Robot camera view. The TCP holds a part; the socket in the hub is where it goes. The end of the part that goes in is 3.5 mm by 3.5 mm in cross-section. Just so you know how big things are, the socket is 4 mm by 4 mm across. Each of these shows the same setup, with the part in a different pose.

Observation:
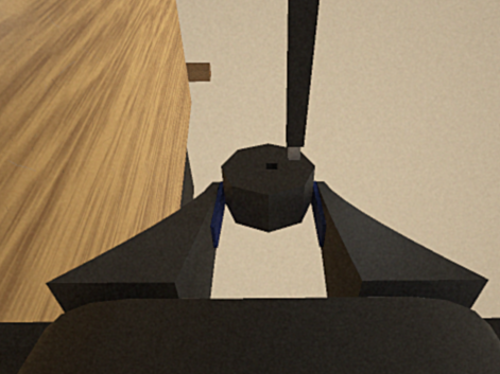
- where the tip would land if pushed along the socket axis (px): (293, 173)

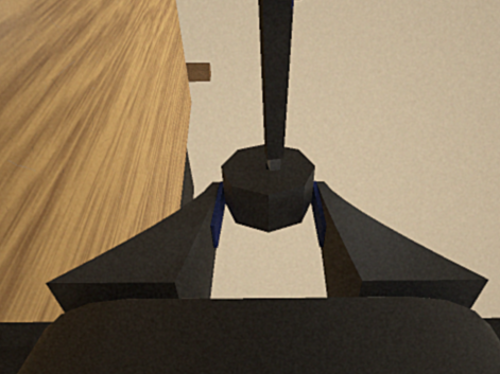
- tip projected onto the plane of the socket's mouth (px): (274, 168)

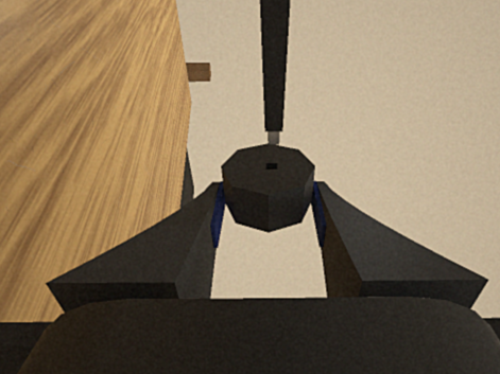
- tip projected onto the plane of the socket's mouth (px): (273, 170)

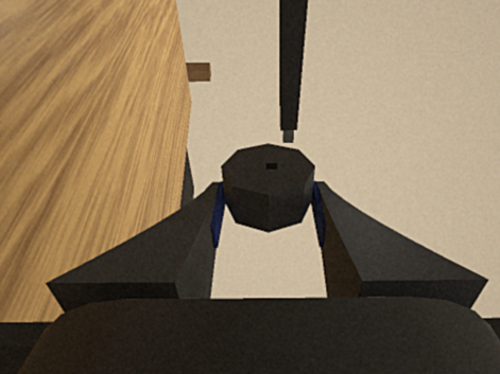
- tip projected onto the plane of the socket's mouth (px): (287, 160)

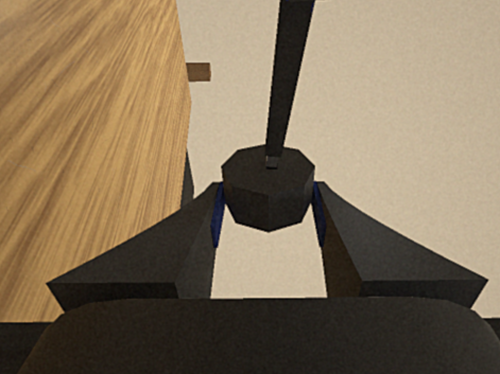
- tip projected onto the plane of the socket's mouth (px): (271, 167)

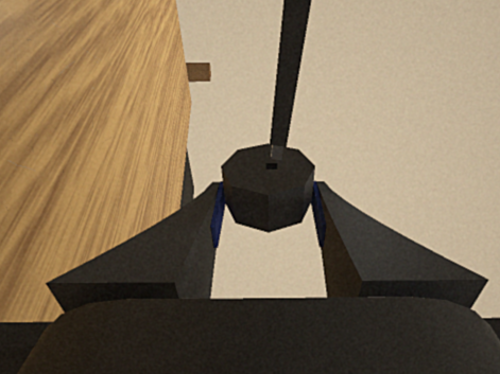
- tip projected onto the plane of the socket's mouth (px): (276, 166)
